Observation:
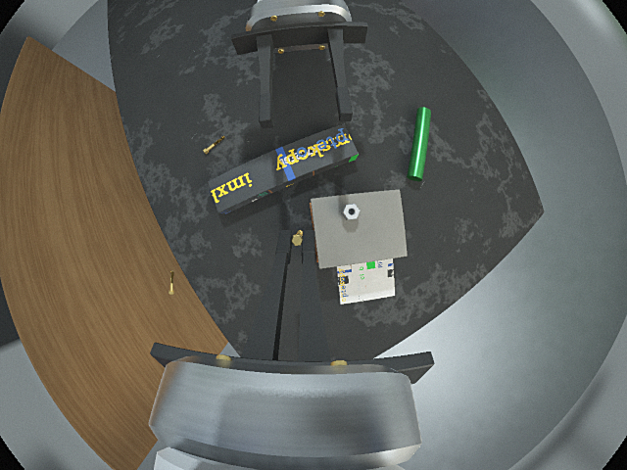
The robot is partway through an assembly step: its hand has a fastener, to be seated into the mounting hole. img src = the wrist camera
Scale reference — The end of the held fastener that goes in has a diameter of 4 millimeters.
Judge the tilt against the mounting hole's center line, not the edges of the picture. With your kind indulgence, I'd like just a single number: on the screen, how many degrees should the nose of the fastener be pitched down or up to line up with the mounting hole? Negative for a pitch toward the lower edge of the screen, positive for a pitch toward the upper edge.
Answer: -7°
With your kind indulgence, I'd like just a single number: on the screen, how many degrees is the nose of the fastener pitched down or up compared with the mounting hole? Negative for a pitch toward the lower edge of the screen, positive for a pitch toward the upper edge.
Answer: +7°
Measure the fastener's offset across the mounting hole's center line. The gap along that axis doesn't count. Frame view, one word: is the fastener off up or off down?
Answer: down
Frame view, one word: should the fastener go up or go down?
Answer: up
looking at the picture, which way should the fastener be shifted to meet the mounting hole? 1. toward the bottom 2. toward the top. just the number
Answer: 2
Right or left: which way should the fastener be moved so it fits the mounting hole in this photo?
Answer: right
